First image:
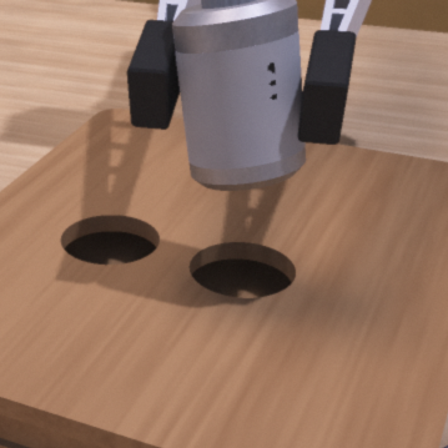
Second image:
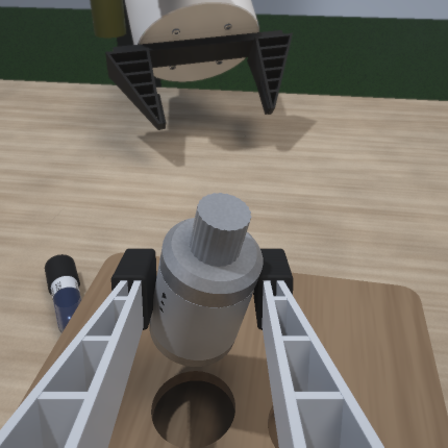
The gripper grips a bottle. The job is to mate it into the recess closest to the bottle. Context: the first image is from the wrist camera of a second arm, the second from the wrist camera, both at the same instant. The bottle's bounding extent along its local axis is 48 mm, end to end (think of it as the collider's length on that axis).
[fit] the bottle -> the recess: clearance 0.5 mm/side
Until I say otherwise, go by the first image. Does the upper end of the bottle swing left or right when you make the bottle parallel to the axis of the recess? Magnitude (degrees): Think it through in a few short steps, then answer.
Lower end at (248, 175)
30 mm back along its center line: (235, 32)
If it were straight, that would be at (262, 36)
The difference has a component of 27.4 px left
At about 4.98 px/mm, that's 27.4 / 4.98 = 5.5 mm
Its upper end leans asin(5.5 / 30) = 11° that way, so its lower end points right
Answer: right, 11 degrees
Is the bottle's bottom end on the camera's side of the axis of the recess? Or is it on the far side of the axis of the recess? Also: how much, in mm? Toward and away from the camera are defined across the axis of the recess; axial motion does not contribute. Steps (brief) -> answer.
The first image: lower end at (248, 175), recess at (242, 268)
The second image: lower end at (192, 330), recess at (193, 406)
Let g be the gap along the axis, d the offset away from the first image's camera, and s the offset to the right in the first image
s ≈ -0.8 mm
In the first image it looks 20.6 mm out along the axis: 0.85 g + 0.52 d = 20.6
In the second image it looks 20.4 mm out along the axis: 0.55 g - 0.83 d + 0.01 s = 20.4
Solving: g = 27.9 mm, d = -6.1 mm
Answer: camera's side, 6.1 mm
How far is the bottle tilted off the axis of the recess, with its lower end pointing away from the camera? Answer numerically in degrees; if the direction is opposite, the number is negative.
-9
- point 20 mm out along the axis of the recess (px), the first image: (249, 195)
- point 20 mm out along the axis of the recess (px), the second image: (191, 365)
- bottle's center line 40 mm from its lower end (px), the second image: (218, 234)
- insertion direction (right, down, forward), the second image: [0.00, 0.84, 0.53]
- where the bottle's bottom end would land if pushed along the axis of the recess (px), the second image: (195, 389)
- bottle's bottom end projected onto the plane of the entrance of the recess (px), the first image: (237, 281)
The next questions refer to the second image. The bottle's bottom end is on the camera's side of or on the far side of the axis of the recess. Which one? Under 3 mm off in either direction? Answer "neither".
far side
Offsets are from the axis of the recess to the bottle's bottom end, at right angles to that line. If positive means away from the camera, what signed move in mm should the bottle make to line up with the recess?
-6.0 mm
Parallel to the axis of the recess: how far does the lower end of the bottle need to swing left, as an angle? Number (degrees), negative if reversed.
-10
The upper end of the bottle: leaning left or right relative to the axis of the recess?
right
